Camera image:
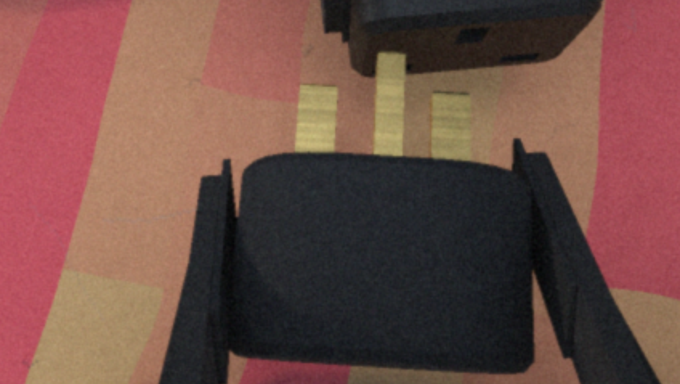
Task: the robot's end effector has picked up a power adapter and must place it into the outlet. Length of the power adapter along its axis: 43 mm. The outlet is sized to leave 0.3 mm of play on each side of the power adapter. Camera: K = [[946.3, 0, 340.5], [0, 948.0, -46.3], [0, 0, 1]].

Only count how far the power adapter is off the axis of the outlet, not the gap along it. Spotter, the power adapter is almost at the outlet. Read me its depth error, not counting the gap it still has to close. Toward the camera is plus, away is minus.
+3 mm

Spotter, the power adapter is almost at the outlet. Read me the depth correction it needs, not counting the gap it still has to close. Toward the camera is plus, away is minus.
-3 mm

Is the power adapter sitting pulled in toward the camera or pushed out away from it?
Pulled in toward the camera, 3 mm.

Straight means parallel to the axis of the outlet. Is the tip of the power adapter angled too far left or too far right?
Too far right

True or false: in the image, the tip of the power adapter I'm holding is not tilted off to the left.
True

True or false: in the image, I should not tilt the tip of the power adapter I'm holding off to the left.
False

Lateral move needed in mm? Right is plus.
13 mm

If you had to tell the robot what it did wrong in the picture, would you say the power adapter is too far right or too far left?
I'd say it's too far left.

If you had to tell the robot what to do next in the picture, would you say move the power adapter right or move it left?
I'd say move it right.

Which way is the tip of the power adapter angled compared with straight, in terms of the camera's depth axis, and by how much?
Away from the camera, 4.5°
